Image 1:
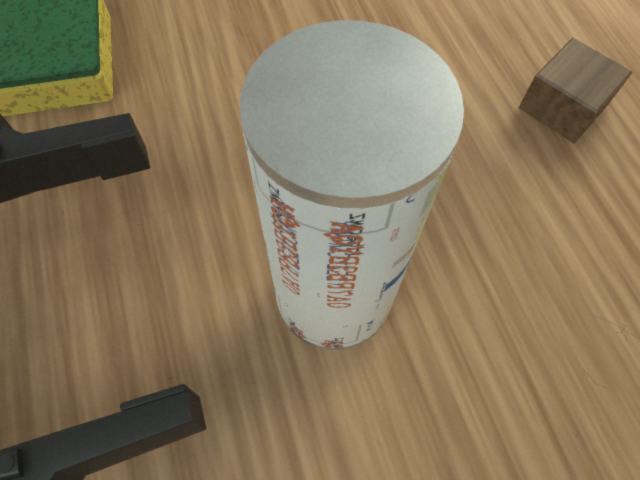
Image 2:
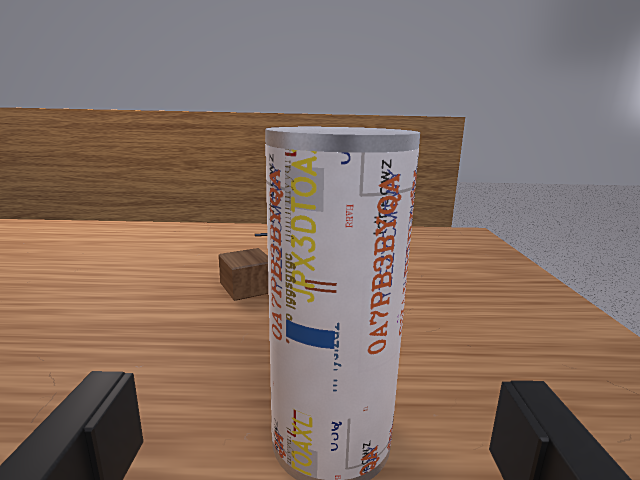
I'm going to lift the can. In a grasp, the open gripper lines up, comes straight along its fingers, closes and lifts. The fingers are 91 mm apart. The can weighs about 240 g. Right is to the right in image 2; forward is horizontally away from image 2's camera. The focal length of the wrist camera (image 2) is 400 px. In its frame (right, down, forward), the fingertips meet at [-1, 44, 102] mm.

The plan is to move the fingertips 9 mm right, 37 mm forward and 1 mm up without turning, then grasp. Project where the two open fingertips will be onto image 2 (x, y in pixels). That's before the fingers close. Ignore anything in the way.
[212, 328] and [476, 333]

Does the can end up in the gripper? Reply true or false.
false
